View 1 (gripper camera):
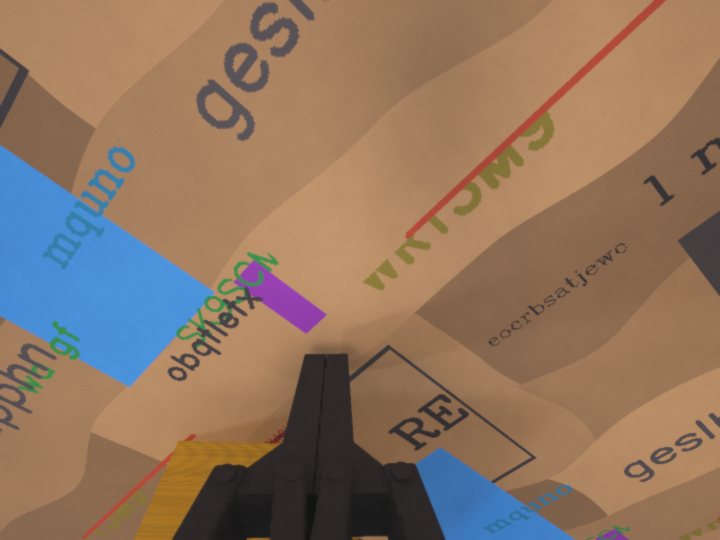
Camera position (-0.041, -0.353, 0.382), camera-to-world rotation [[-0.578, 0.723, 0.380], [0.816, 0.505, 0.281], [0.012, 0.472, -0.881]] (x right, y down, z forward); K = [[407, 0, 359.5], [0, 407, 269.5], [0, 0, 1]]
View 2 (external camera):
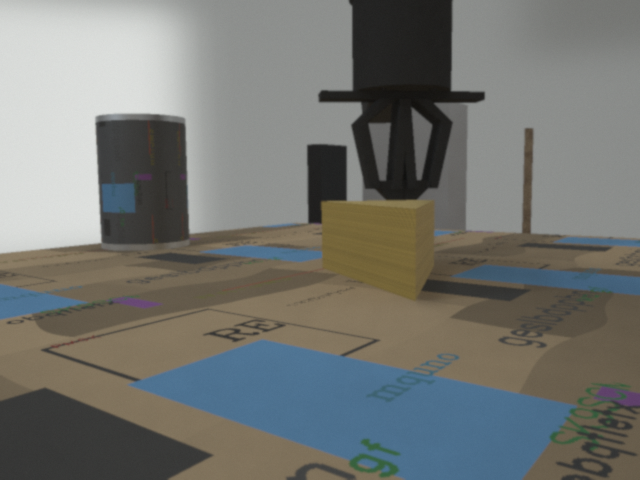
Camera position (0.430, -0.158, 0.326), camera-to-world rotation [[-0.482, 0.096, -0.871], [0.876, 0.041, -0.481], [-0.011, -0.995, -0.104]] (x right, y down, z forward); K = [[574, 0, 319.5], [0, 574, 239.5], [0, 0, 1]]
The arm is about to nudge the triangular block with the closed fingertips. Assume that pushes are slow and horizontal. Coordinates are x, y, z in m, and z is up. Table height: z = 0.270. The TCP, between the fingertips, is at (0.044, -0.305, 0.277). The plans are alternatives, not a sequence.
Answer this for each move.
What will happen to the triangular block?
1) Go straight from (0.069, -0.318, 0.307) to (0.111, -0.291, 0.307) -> It slides along with almost no turn.
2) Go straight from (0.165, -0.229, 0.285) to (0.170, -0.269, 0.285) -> It slides, and turns clockwise by about 25° (seen from above).
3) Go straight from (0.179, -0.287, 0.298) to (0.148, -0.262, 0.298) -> It slides, and turns counterclockwise by about 25° (seen from above).
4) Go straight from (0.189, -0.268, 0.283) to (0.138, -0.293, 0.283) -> It slides along with almost no turn.
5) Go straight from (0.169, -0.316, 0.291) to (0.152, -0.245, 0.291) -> It slides, and turns counterclockwise by about 30° (seen from above).
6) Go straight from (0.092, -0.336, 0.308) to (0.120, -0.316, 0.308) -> It slides, and turns counterclockwise by about 15° (seen from above).
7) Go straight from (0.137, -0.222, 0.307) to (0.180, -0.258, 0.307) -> It slides, and turns clockwise by about 20° (seen from above).
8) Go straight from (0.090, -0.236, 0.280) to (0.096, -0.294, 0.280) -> It slides, and turns counterclockwise by about 40° (seen from above).
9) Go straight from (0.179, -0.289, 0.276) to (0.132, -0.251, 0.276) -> It slides, and turns counterclockwise by about 50° (seen from above).
